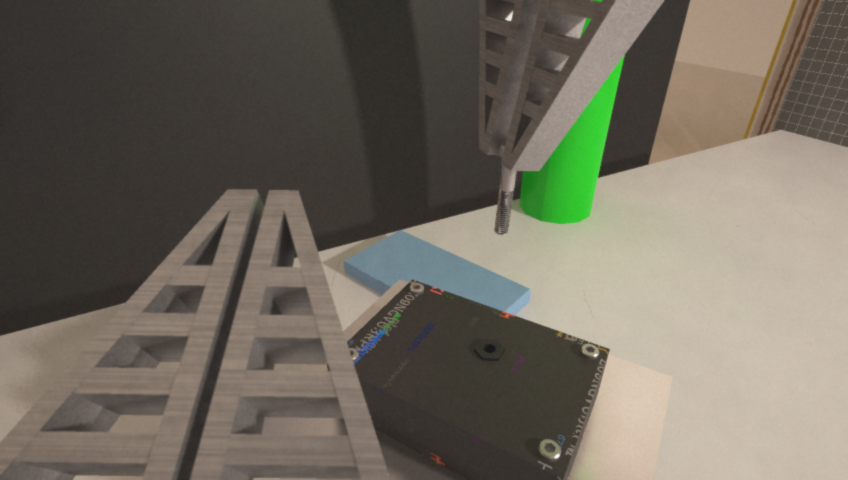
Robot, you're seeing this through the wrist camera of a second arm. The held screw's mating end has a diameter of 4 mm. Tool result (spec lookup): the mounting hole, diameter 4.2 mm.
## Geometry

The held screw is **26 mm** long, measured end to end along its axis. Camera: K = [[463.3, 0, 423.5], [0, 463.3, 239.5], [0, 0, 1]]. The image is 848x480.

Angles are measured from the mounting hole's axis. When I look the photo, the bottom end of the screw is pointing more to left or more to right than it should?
left
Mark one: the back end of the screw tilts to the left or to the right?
right
